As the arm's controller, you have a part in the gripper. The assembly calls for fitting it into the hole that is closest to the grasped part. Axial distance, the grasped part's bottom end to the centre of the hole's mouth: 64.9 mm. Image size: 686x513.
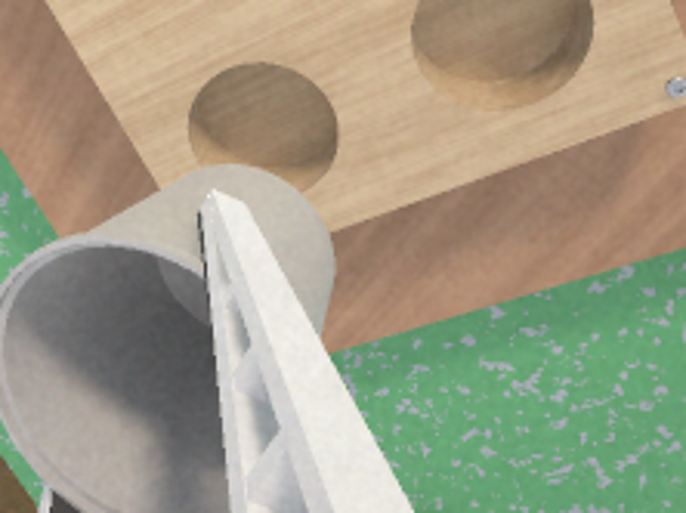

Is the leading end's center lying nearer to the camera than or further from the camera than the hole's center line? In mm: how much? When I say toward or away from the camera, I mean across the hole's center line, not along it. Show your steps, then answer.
Leading end at (239,254), hole at (261,133)
Gap along the axis ≈ 64.9 mm
Pushed straight in, it lands at (273,130)
Its miss has a component of 6.4 px nearer to the camera
Scale that way ≈ 3.18 px/mm
Offset = 6.4 / 3.18 = 2.0 mm
Final answer: 2.0 mm nearer
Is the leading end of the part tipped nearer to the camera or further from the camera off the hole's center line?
further
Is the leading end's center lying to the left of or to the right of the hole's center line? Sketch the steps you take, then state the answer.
Leading end at (239,254), hole at (261,133)
Gap along the axis ≈ 64.9 mm
Pushed straight in, it lands at (273,130)
Its miss has a component of 10.7 px to the right
Scale that way ≈ 3.55 px/mm
Offset = 10.7 / 3.55 = 3.0 mm
Final answer: right
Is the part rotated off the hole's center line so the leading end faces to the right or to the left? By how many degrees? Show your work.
Leading end at (239,254)
50 mm back along its center line: (142,382)
If it were straight, that would be at (193,421)
The difference has a component of 60.1 px to the left
At about 6.21 px/mm, that's 60.1 / 6.21 = 9.7 mm
Its tail end leans asin(9.7 / 50) = 11° that way, so its leading end points to the right
Final answer: 11° right
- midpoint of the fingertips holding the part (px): (139,342)
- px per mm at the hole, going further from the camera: 3.2
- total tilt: 12°
